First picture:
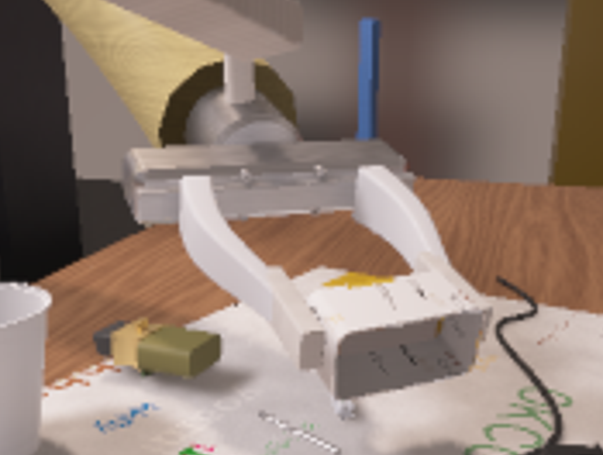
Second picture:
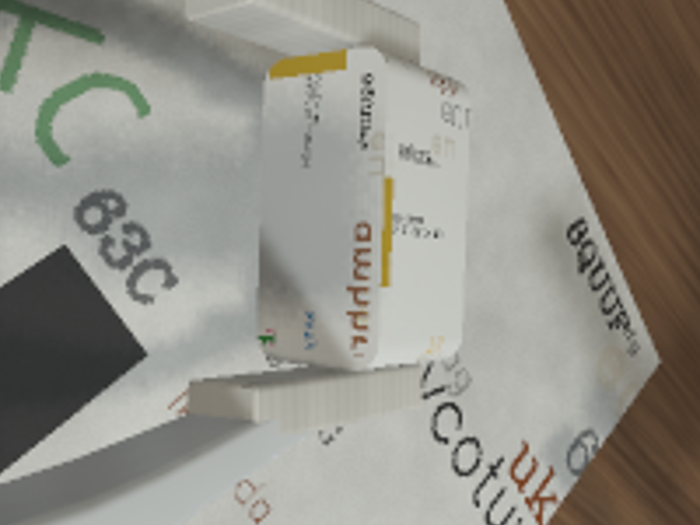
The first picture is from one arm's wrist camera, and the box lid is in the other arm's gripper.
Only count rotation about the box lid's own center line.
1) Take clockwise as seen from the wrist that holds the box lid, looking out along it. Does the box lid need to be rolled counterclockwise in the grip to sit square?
yes

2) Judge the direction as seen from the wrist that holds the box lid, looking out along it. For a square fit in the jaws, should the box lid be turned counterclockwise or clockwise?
counterclockwise
